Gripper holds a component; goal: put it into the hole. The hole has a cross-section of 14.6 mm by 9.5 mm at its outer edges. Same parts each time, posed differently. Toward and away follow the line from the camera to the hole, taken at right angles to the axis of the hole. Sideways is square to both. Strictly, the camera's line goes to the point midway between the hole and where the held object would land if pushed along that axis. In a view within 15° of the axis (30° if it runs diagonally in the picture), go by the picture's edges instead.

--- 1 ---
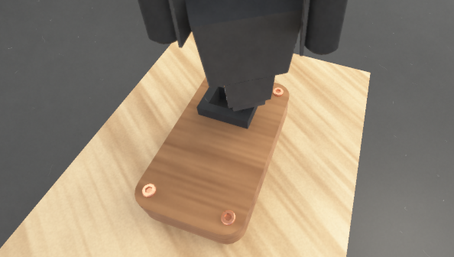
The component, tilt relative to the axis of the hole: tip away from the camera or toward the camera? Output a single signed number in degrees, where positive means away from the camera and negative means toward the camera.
17
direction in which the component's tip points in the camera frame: [-0.09, 0.38, 0.92]

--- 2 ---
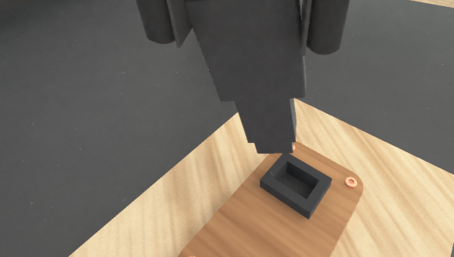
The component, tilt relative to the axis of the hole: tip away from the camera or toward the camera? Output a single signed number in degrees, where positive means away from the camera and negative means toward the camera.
3
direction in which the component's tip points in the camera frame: [0.13, 0.72, 0.68]

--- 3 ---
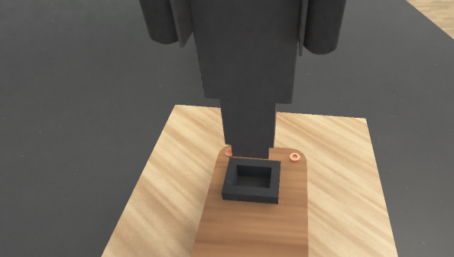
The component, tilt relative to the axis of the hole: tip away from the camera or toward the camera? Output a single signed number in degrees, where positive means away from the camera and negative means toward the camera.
0
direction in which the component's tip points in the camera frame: [-0.04, 0.75, 0.66]

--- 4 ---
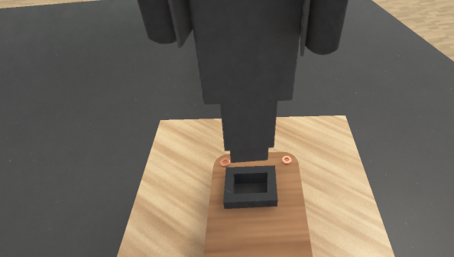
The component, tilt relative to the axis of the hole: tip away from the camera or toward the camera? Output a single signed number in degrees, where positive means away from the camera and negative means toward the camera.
-2
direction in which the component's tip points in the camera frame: [-0.06, 0.77, 0.63]

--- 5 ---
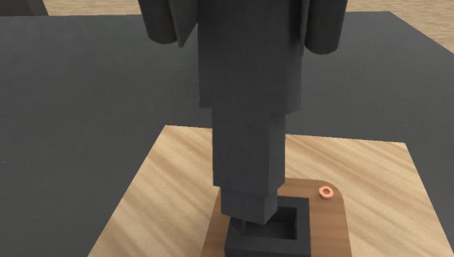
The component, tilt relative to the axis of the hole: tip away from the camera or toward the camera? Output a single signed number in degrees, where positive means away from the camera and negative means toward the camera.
-29
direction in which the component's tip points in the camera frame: [-0.01, 1.00, 0.10]

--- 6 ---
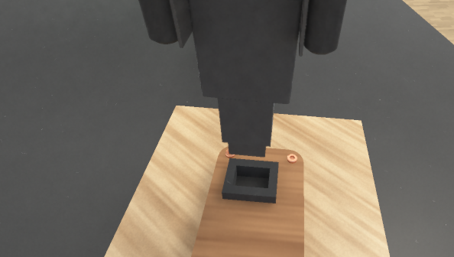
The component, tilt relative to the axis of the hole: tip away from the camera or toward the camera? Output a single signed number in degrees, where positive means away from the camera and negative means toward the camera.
1
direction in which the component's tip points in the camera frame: [-0.06, 0.74, 0.67]

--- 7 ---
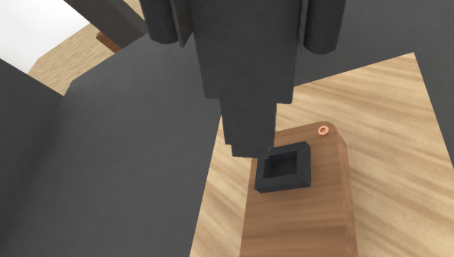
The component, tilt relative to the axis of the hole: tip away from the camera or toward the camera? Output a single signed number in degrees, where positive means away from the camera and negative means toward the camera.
15
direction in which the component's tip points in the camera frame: [-0.04, 0.75, 0.66]

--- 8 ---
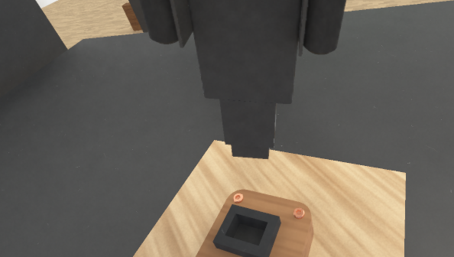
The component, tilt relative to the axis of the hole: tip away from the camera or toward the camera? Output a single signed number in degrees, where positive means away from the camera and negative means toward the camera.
8
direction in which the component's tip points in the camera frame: [-0.04, 0.75, 0.66]
